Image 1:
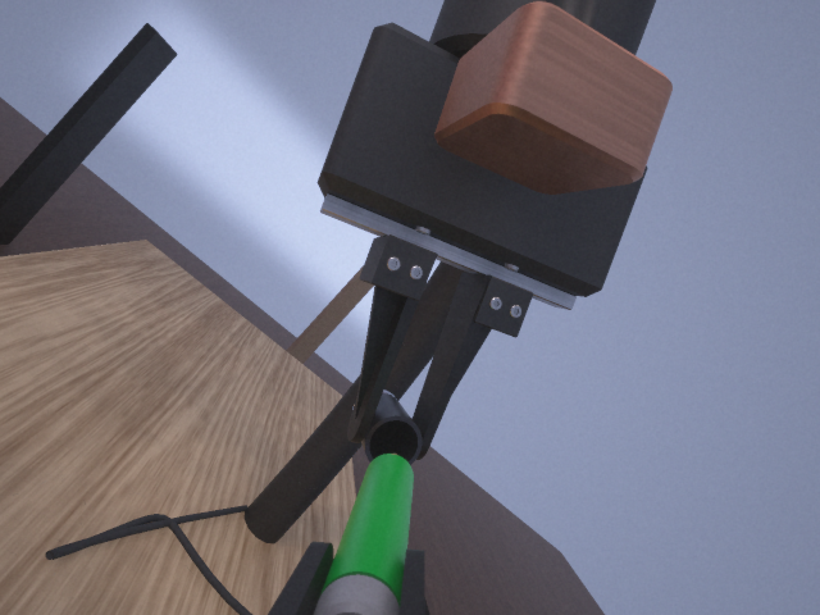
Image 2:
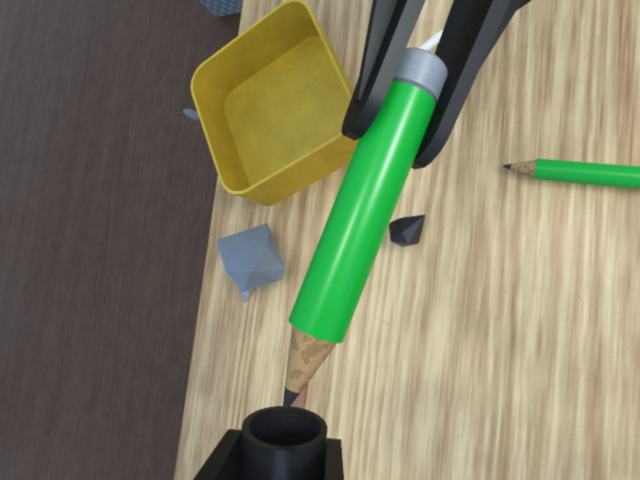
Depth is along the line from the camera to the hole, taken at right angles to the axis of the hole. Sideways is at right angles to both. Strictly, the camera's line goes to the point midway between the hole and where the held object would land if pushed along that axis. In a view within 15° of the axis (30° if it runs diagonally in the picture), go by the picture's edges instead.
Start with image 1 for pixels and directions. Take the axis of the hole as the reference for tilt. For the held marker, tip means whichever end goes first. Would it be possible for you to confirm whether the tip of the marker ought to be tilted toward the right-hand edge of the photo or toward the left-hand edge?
It ought to be tilted toward the left-hand edge.
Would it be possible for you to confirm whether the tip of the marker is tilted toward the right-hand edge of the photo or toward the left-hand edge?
It is tilted toward the right-hand edge.
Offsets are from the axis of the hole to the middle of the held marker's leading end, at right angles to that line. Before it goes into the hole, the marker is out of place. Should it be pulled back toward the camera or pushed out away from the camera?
Pulled back
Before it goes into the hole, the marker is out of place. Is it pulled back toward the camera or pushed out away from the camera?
Pushed out
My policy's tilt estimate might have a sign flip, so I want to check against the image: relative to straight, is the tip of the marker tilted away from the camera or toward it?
The tip is tilted away from the camera.
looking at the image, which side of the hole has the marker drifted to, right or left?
left
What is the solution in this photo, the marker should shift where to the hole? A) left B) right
B
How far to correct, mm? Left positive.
-1.5 mm
